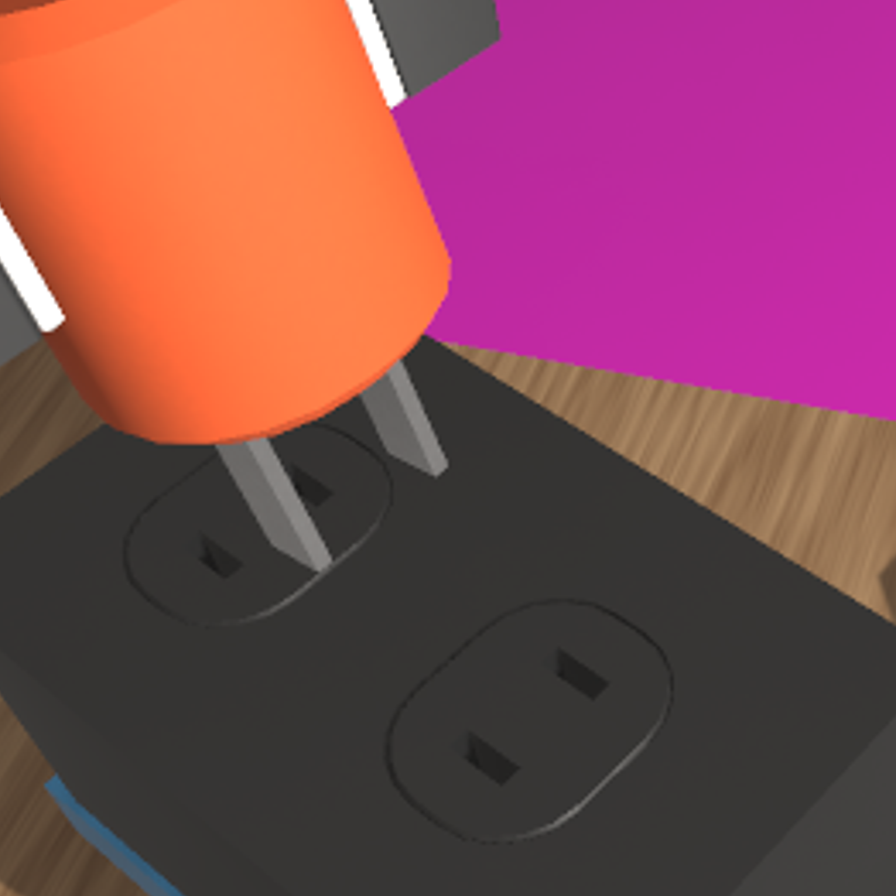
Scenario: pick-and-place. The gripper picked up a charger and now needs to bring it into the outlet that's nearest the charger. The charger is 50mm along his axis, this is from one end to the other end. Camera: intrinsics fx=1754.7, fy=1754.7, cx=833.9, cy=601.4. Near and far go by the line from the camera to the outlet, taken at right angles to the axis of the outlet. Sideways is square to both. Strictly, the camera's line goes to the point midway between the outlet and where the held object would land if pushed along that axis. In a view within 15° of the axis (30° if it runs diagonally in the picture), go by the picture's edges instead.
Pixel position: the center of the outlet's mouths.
[530, 714]
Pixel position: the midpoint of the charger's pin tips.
[362, 508]
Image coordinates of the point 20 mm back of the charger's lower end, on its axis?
[263, 313]
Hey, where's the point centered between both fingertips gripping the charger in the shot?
[201, 196]
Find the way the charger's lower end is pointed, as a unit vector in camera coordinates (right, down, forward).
[0.18, 0.69, 0.70]
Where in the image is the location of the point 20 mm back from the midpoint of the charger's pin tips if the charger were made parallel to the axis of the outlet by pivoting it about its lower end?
[298, 331]
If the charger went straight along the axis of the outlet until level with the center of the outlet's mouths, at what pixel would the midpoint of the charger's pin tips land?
[447, 742]
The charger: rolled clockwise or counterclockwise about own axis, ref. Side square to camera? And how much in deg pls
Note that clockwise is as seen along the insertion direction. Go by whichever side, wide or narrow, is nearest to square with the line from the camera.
23 degrees counterclockwise
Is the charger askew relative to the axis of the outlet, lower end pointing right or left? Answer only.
Right
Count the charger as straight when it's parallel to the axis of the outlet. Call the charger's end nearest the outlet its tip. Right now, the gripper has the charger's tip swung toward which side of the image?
Right
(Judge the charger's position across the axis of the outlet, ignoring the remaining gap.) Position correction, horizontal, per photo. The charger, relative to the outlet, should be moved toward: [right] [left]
Right
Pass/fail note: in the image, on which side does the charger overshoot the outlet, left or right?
Left
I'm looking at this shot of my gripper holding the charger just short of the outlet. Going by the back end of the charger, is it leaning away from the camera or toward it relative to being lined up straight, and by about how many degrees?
Away from the camera, 10°
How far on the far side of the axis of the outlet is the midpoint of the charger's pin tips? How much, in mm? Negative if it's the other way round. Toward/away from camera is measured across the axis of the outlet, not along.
0
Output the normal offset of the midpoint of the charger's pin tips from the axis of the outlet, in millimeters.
8
